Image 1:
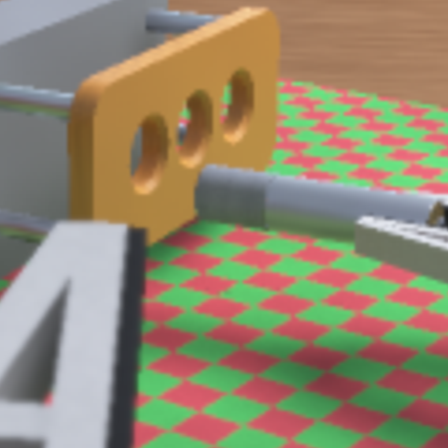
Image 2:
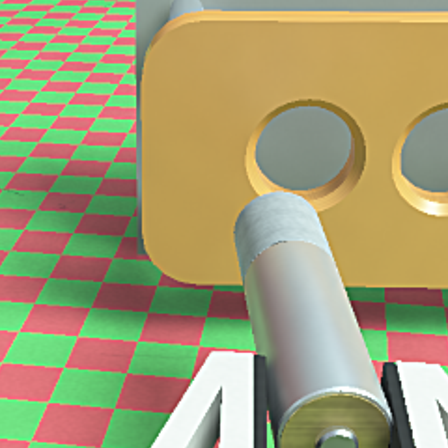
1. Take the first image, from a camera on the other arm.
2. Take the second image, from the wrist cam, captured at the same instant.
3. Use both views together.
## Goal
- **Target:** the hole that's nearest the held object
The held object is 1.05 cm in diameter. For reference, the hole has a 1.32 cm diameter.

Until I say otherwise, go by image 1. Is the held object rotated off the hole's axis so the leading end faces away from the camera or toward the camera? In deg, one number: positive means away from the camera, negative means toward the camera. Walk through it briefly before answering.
Leading end at [204, 192]
30 mm back along its center line: [358, 215]
If it were straight, that would be at [355, 218]
The difference has a component of 2.9 px away from the camera
At about 1.98 px/mm, that's 2.9 / 1.98 = 1.5 mm
Its back end leans asin(1.5 / 30) = 3° that way, so its leading end points toward the camera
Final answer: -3
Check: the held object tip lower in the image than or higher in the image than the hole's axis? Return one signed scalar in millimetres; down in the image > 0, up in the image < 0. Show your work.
Leading end at [204, 192], hole at [149, 153]
Gap along the axis ≈ 13.9 mm
Pushed straight in, it lands at [138, 180]
Its miss has a component of 28.5 px down in the image
Scale that way ≈ 5.27 px/mm
Offset = 28.5 / 5.27 = 5.4 mm
Final answer: 5.4
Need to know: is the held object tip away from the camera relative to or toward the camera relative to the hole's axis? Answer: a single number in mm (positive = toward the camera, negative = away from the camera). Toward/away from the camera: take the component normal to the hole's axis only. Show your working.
Image 1: leading end at [204, 192], hole at [149, 153]
Image 2: leading end at [276, 230], hole at [305, 158]
Let g be the gap along the axis, d the offset away from image 1's camera, and s the offset downward in image 1
s ≈ 5.4 mm
In image 1 it looks 11.1 mm out along the axis: 0.89 g + 0.46 d = 11.1
In image 2 it looks -5.5 mm across the axis (right is positive): 0.79 d - 0.61 s = -5.5
Solving: g = 13.9 mm, d = -2.8 mm
Final answer: 2.8
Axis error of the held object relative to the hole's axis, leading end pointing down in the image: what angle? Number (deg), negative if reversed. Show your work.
Leading end at [204, 192]
30 mm back along its center line: [358, 215]
If it were straight, that would be at [355, 218]
The difference has a component of 2.7 px up in the image
At about 5.64 px/mm, that's 2.7 / 5.64 = 0.5 mm
Its back end leans asin(0.5 / 30) = 1° that way, so its leading end points down in the image
Final answer: 1
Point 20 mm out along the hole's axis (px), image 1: [244, 169]
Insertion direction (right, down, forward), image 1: [-0.85, -0.17, 0.49]
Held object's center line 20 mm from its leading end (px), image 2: [298, 308]
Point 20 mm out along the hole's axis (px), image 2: [320, 219]
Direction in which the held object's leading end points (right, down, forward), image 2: [-0.02, -0.52, 0.85]
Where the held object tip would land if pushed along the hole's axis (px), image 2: [269, 187]
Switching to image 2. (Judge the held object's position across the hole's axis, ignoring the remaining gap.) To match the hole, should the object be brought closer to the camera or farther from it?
Closer
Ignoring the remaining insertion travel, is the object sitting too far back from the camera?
Yes.
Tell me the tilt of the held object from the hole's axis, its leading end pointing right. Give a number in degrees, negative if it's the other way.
-3
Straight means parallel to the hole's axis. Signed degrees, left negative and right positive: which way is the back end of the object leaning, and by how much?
+3°
